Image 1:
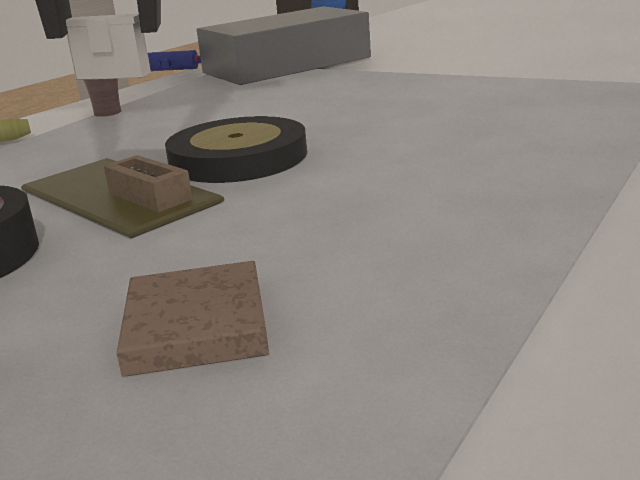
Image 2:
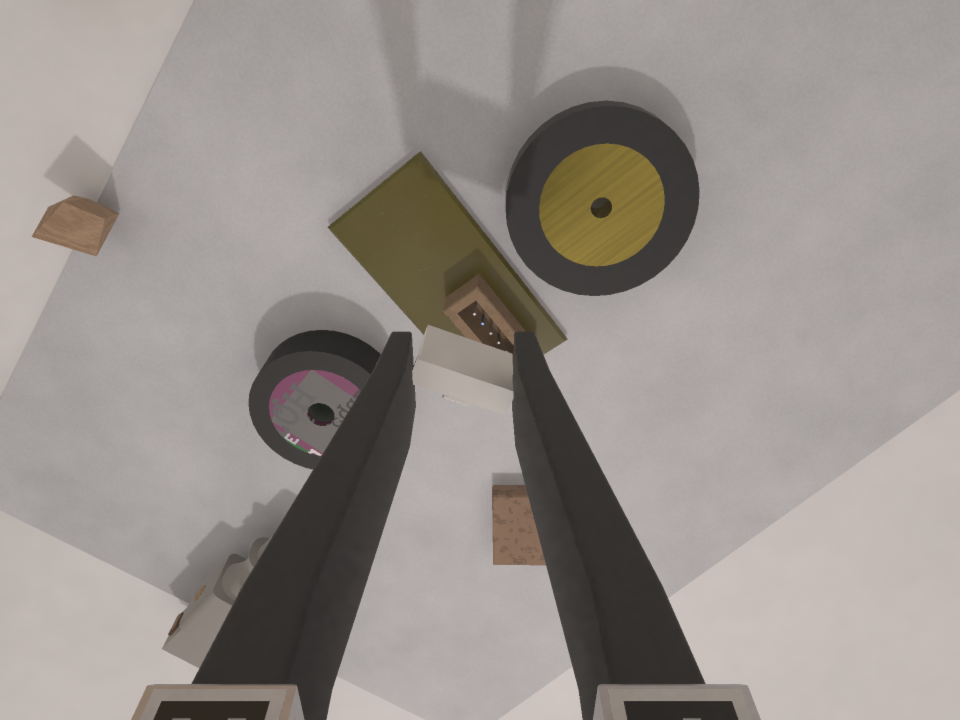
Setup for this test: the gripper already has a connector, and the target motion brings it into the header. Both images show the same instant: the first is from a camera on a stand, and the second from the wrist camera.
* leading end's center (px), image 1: (114, 76)
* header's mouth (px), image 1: (144, 167)
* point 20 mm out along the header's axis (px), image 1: (134, 110)
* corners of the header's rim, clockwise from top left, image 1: (116, 164), (134, 158), (174, 170), (155, 177)
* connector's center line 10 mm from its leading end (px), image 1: (108, 46)
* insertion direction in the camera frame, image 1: [0.08, 0.91, 0.41]
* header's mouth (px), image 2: (490, 335)
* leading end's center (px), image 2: (466, 349)
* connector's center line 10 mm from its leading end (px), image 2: (464, 367)
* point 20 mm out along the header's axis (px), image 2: (489, 367)
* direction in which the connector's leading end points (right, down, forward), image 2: [0.04, -0.50, 0.86]
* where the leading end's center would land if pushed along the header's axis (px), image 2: (471, 303)
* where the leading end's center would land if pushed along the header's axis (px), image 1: (130, 159)
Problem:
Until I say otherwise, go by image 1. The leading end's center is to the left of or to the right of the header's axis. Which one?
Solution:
left
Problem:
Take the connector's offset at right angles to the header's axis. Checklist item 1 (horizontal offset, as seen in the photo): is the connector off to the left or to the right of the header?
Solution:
Left
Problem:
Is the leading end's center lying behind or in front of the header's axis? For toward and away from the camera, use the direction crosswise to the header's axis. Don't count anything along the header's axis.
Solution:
behind
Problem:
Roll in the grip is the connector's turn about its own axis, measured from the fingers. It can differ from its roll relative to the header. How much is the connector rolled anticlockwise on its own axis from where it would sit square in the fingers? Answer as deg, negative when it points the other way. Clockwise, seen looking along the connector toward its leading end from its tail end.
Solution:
-20
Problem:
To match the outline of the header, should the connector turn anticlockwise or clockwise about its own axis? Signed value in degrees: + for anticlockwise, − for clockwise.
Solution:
-32
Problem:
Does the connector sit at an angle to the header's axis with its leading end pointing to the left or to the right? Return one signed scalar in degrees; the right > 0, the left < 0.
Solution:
0
